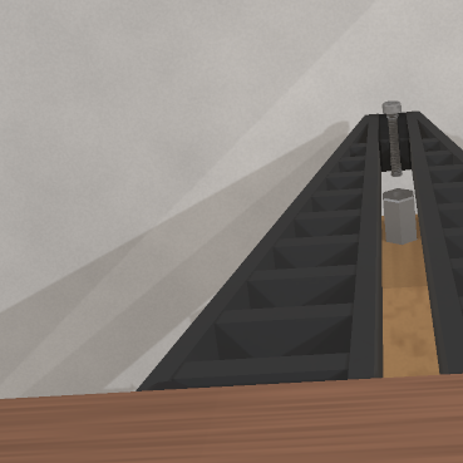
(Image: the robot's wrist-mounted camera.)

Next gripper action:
It's lined up and straight, so guide it straight in.

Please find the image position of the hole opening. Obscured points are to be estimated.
[398, 194]

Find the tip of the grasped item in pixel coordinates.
[396, 175]

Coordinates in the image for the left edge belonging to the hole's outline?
[391, 194]

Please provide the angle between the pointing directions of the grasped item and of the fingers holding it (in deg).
90.0 degrees

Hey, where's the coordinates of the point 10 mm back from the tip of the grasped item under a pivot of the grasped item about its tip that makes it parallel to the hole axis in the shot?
[394, 137]

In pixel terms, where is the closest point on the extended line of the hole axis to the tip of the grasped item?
[396, 175]

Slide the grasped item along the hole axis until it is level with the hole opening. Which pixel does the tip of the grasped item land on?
[398, 194]
